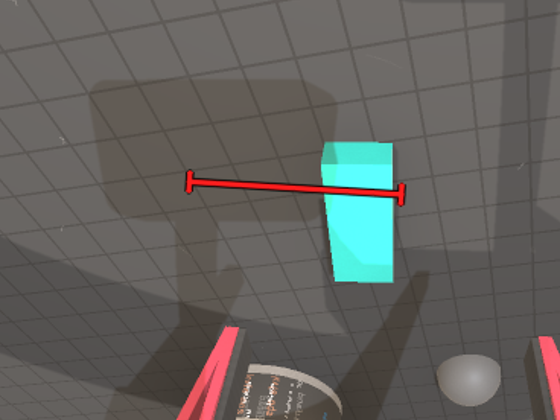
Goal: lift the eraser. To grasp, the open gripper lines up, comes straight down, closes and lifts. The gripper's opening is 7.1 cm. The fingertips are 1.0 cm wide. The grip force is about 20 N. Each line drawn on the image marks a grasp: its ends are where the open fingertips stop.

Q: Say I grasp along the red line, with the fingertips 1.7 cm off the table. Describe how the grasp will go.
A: The fingers miss it, and close on air.
